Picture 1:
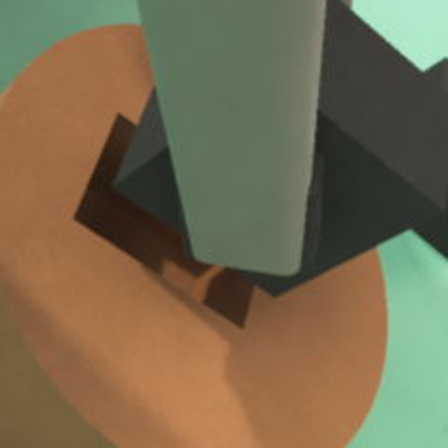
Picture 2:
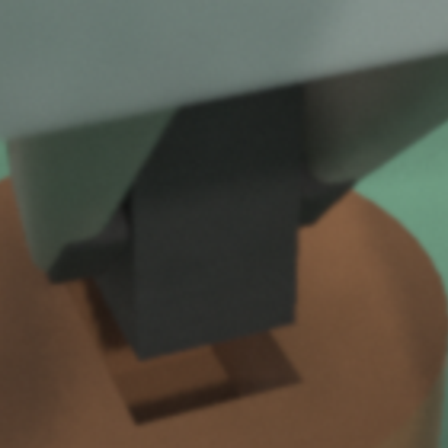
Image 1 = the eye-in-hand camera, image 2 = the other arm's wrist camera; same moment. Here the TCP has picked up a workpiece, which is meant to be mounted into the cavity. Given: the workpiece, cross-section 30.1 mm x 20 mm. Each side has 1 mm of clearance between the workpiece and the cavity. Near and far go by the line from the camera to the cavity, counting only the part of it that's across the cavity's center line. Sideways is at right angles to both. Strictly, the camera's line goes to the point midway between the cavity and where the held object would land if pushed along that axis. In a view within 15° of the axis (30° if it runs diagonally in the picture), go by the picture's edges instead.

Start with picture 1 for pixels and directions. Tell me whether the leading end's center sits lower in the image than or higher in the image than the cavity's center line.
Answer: Higher
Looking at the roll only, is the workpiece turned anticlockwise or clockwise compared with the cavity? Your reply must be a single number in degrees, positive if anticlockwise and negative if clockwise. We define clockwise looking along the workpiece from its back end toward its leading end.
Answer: 0
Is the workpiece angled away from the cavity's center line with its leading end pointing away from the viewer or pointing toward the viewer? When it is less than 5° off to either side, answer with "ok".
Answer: ok
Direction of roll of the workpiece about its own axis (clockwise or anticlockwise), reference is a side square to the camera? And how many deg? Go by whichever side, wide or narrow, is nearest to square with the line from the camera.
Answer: 29° anticlockwise
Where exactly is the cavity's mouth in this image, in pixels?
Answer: (180, 220)
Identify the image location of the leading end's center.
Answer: (213, 193)
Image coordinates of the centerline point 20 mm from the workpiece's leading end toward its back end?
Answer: (301, 135)
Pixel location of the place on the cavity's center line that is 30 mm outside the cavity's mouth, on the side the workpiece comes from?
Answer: (309, 136)
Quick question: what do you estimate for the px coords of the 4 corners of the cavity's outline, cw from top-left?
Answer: (118, 111), (271, 222), (243, 330), (72, 218)
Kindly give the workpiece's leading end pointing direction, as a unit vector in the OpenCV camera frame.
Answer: [-0.64, 0.38, 0.67]
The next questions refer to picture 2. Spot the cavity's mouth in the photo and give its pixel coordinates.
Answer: (176, 326)
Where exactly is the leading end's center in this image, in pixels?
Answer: (175, 273)
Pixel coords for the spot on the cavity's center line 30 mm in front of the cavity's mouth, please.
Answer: (170, 129)
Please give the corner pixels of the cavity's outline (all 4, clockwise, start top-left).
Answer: (60, 276), (210, 242), (304, 382), (135, 426)
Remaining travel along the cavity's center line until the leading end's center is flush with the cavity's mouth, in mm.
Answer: 9.2 mm
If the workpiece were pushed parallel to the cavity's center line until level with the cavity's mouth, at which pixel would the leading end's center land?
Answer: (176, 330)
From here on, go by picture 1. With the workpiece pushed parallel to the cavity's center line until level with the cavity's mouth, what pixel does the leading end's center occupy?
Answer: (177, 217)
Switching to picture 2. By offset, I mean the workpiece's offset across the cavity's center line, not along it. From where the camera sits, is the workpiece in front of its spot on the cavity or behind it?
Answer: in front
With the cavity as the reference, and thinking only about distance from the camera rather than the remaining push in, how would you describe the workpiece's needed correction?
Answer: Further from the camera
